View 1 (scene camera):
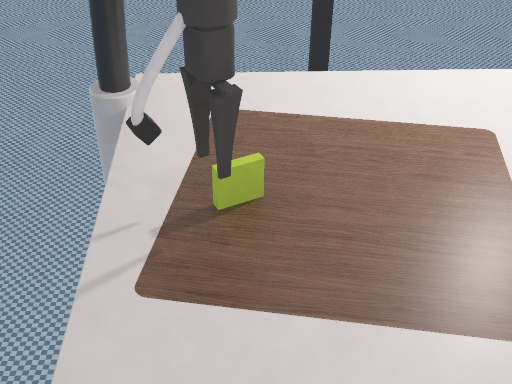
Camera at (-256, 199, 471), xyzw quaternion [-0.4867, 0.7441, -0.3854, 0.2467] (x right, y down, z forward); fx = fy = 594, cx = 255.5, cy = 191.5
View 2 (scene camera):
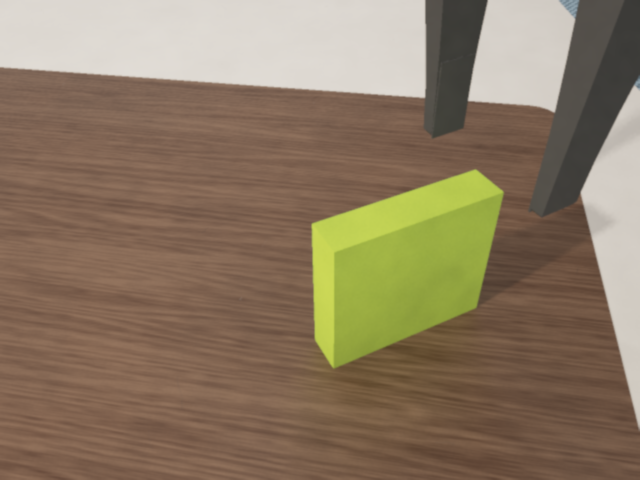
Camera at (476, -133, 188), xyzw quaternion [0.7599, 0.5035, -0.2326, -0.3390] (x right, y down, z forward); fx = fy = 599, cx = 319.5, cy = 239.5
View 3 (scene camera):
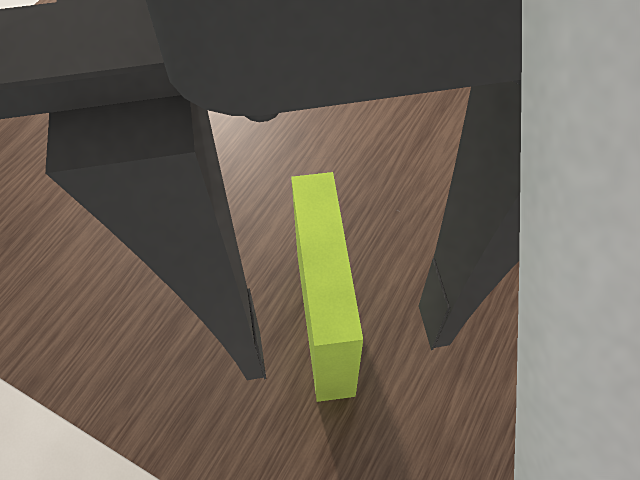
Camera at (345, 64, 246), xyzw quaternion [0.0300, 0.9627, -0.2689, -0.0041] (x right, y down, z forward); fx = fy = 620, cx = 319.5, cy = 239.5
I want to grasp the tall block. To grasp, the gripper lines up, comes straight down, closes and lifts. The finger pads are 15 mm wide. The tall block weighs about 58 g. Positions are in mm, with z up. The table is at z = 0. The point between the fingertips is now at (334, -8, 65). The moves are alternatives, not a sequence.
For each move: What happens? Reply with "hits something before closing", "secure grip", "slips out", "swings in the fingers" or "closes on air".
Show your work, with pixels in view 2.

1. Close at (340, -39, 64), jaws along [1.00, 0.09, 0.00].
Open fingertips: (383, 160) and (471, 241)
Their height above the table: 64 mm
Way in: clear.
Between the pads: nothing. They close 4 mm short of it.
Answer: closes on air

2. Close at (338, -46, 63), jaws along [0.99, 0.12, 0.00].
Open fingertips: (362, 164) and (450, 245)
Their height above the table: 63 mm
Way in: clear.
Between the pads: nothing. They close 3 mm short of it.
Answer: closes on air

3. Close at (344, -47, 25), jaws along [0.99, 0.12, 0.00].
Open fingertips: (364, 252) and (443, 338)
Their height above the table: 25 mm
Way in: clear.
The fingers overlap it by 36 mm from their tips.
Width at the pads: 15 mm
Once gripped, the pads press on it head-on.
Weight: about 58 g
Center of mass: (403, 270), 4 mm horizontally from the middle of where it's gripped
The pads can hold that.
Answer: secure grip
